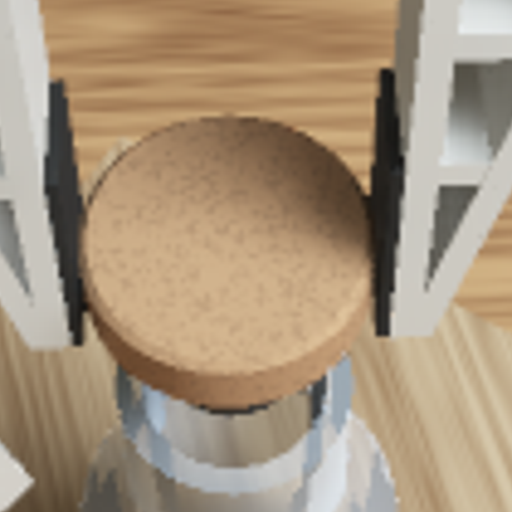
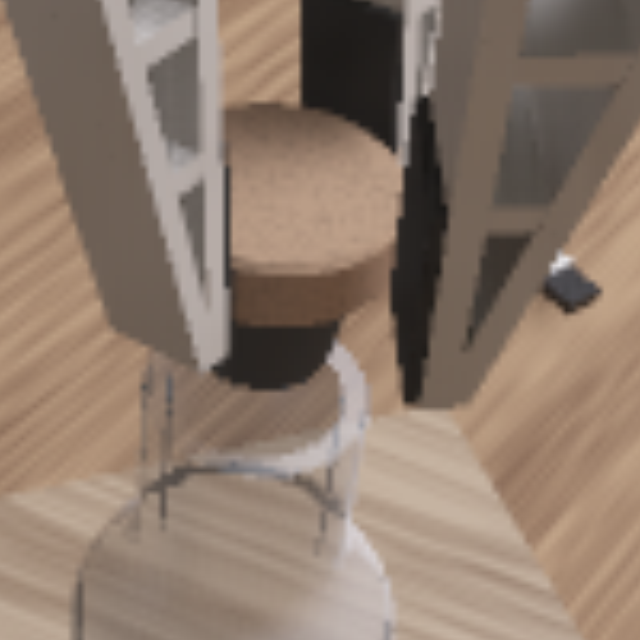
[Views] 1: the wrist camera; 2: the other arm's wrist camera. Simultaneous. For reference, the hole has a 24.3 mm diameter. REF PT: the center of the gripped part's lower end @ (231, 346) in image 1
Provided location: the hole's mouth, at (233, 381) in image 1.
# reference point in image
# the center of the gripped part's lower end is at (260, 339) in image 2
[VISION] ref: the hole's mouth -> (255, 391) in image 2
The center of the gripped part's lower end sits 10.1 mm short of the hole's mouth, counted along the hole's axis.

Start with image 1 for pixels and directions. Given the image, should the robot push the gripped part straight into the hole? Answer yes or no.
Yes. It's lined up and straight, so push it straight in.

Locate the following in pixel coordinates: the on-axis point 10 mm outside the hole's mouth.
(232, 346)

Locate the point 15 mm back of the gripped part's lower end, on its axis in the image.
(228, 288)

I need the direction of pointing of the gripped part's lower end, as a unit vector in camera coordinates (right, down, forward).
[0.03, 0.54, 0.84]

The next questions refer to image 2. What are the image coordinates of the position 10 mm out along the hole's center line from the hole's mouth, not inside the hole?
(261, 339)

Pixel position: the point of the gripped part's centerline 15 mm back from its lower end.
(268, 255)

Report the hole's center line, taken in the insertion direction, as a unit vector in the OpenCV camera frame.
[-0.03, 0.76, 0.65]

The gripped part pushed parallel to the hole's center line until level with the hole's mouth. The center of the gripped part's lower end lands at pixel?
(254, 392)

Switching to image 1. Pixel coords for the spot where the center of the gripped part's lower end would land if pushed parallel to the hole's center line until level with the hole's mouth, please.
(232, 381)
